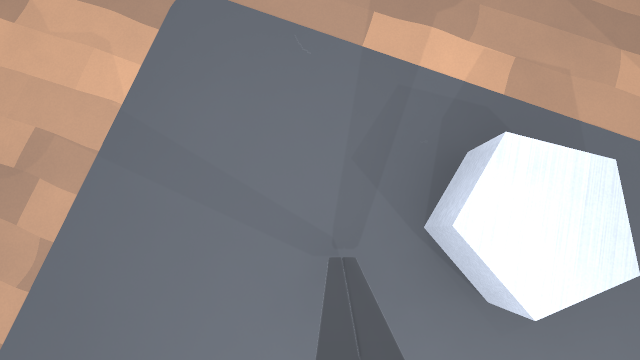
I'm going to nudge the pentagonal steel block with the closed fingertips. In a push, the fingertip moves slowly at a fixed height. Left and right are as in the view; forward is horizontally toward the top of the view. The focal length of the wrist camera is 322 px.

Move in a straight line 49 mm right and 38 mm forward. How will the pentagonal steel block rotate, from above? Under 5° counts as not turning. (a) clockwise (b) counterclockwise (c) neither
a
